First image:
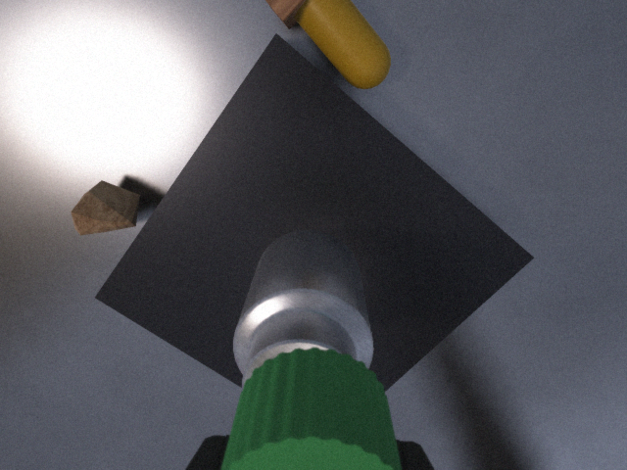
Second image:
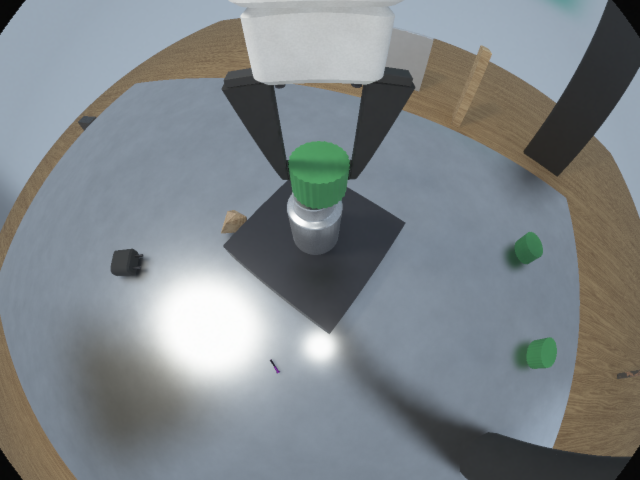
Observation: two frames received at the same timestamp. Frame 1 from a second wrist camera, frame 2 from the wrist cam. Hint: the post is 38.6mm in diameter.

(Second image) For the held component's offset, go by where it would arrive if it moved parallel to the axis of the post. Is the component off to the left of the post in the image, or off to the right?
It's off to the right.
